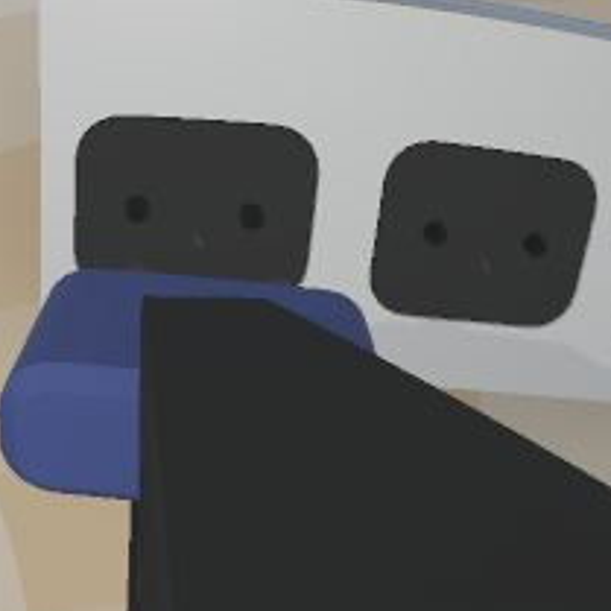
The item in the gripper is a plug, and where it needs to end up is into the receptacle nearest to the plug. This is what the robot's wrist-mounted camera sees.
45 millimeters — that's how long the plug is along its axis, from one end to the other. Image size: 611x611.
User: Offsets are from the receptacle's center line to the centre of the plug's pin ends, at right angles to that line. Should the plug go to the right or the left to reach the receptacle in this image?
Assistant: The left
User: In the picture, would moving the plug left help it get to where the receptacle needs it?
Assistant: Yes
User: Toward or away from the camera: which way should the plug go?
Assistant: Toward the camera
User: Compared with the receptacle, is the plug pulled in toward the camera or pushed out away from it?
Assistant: Pushed out
